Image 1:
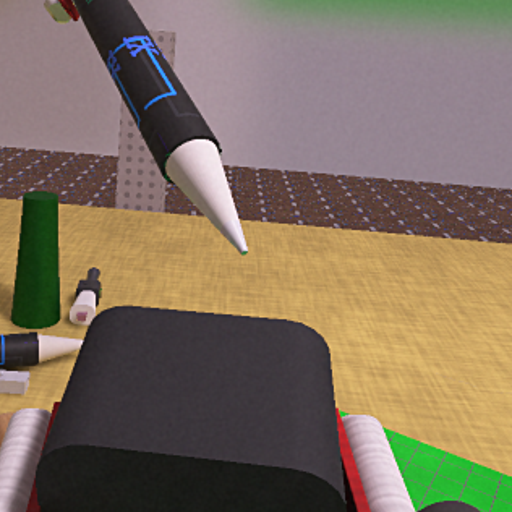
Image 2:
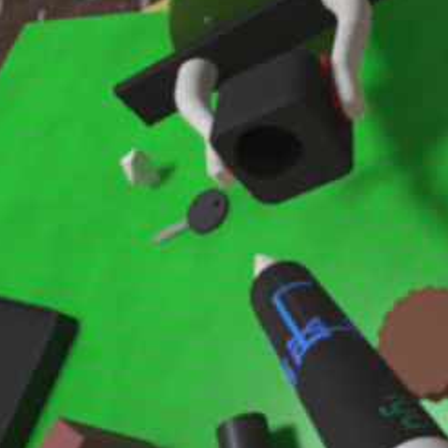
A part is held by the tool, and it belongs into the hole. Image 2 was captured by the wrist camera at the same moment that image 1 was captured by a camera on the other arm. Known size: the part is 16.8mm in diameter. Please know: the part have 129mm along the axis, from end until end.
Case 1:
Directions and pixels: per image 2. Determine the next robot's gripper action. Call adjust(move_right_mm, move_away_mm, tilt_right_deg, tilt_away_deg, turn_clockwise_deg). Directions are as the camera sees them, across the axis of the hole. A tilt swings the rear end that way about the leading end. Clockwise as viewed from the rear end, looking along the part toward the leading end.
adjust(-0.4, -3.3, -13, 32, 0)
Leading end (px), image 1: [244, 252]
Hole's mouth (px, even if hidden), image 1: [225, 384]
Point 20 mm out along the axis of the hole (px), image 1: [232, 306]
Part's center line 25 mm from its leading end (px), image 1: [201, 177]
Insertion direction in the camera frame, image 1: [-0.13, 0.40, -0.91]
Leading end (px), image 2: [259, 257]
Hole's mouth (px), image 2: [269, 153]
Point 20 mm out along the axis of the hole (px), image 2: [264, 195]
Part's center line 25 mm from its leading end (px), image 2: [278, 285]
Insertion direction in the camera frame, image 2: [-0.06, -0.61, 0.79]
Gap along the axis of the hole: 42.4 mm
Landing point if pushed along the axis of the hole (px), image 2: [269, 161]
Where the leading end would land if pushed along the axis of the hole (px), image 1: [234, 398]
